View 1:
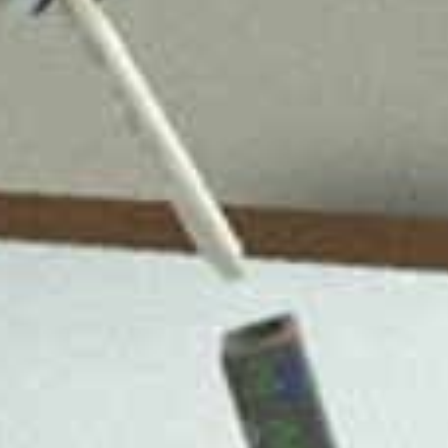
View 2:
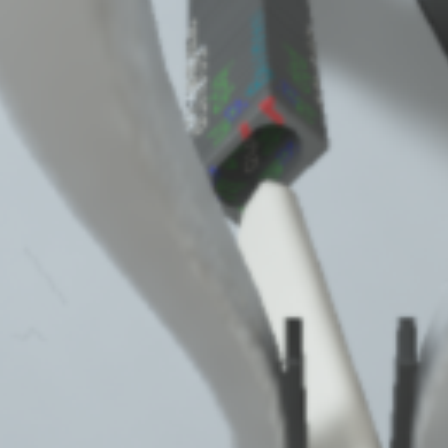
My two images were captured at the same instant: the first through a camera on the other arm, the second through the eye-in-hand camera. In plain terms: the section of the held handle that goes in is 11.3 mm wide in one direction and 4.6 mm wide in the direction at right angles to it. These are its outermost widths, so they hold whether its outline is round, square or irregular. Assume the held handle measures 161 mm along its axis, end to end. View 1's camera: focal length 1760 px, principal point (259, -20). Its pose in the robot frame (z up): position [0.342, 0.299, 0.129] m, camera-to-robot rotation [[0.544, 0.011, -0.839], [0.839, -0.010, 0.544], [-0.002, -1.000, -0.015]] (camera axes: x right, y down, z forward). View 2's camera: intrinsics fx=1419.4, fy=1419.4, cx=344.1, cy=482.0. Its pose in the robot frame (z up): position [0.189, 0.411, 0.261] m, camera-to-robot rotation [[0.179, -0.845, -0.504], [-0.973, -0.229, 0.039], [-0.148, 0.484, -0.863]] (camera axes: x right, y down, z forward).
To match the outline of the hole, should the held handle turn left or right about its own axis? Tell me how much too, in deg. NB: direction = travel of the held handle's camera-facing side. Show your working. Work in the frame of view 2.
Across its leading end, its midline runs from (252, 197) to (270, 203)
Matched to the hole, that would run from (253, 195) to (268, 205)
So it's rolled about 13° left
So: Right, 13 deg

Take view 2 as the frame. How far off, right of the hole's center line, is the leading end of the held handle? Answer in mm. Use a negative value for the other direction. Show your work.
Leading end at (261, 200), hole at (257, 166)
Gap along the axis ≈ 8.7 mm
Pushed straight in, it lands at (259, 168)
Its miss has a component of 2.0 px right
Scale that way ≈ 7.27 px/mm
Offset = 2.0 / 7.27 = 0.3 mm
So: 0.3

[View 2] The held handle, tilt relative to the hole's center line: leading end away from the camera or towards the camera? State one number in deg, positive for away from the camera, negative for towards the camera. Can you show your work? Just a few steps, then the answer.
Leading end at (261, 200)
30 mm back along its center line: (310, 356)
If it were straight, that would be at (269, 333)
The difference has a component of 29.6 px away from the camera
At about 6.81 px/mm, that's 29.6 / 6.81 = 4.3 mm
Its tail end leans asin(4.3 / 30) = 8° that way, so its leading end points towards the camera
So: -8

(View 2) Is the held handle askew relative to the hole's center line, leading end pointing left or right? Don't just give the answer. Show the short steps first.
Leading end at (261, 200)
30 mm back along its center line: (310, 356)
If it were straight, that would be at (269, 333)
The difference has a component of 38.9 px right
At about 8.42 px/mm, that's 38.9 / 8.42 = 4.6 mm
Its tail end leans asin(4.6 / 30) = 9° that way, so its leading end points left
So: Left
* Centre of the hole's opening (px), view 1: (257, 332)
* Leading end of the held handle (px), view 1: (236, 277)
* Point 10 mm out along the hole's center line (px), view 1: (235, 268)
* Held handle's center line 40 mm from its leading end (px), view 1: (98, 43)
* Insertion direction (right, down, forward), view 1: [0.31, 0.95, 0.01]
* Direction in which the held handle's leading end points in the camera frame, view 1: [0.51, 0.86, 0.01]
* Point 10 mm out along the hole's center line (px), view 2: (259, 204)
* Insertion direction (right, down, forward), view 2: [-0.08, -0.67, 0.74]
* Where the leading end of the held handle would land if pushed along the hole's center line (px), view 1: (254, 333)
